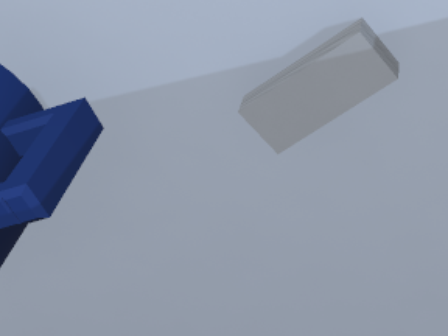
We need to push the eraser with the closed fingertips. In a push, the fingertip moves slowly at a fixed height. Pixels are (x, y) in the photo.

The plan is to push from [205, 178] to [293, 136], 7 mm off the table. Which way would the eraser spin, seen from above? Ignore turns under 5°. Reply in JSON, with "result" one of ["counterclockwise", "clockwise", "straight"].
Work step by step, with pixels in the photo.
In the photo, it goes mostly right.
The center of mass is at [319, 87].
The push's line passes below the center of mass.
Pushing right, below the center of mass, turns it counterclockwise.
Answer: {"result": "counterclockwise"}
